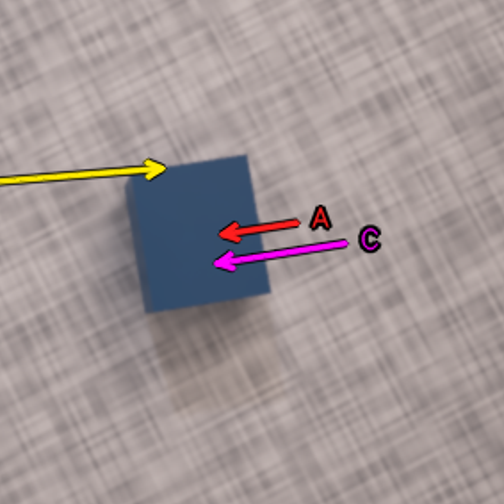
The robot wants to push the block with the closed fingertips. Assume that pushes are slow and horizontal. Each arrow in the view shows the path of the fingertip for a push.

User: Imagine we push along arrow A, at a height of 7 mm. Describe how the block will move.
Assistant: It slides along with almost no turn.
